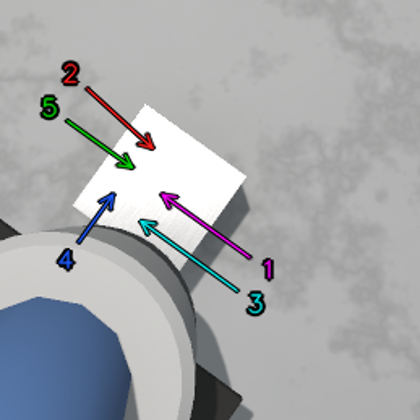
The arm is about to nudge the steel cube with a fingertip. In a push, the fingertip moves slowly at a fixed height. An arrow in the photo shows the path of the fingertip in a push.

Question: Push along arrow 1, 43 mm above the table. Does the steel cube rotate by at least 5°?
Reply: No

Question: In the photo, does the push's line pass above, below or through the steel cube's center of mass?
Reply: Through it

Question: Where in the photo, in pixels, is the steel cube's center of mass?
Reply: (163, 191)

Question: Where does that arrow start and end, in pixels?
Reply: From (249, 257) to (162, 194)
